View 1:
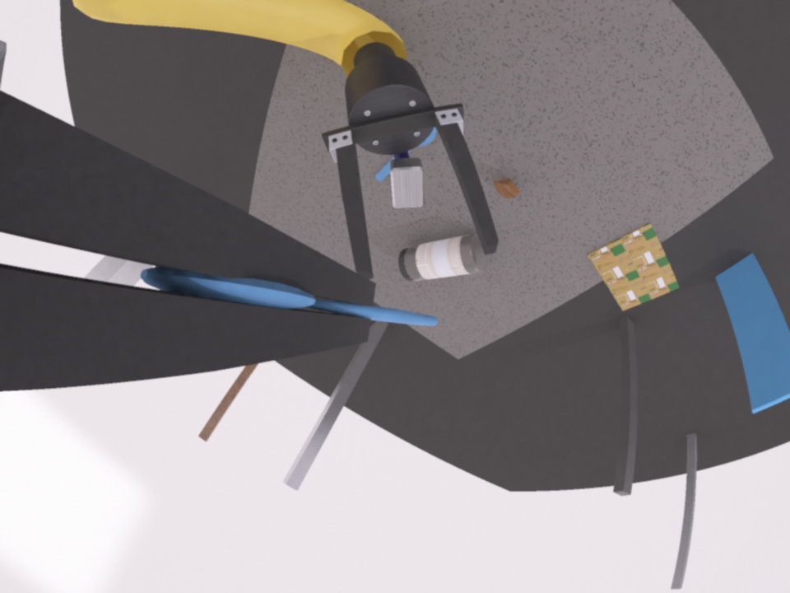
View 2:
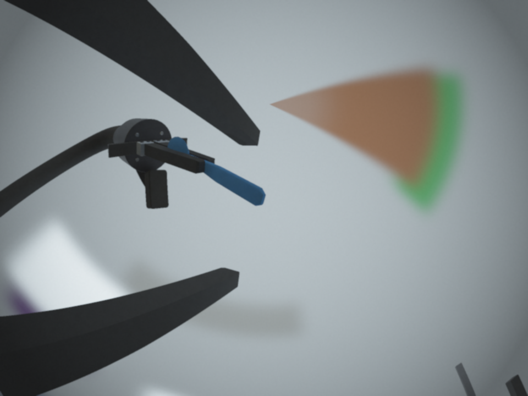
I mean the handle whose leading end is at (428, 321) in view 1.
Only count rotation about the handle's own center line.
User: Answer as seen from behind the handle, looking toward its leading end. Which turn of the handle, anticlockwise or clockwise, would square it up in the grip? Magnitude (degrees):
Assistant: Clockwise, 5°
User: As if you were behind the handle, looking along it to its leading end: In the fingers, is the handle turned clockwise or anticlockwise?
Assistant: Anticlockwise
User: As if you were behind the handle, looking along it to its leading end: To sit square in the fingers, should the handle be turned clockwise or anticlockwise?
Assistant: Clockwise
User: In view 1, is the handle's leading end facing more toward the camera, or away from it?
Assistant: Away
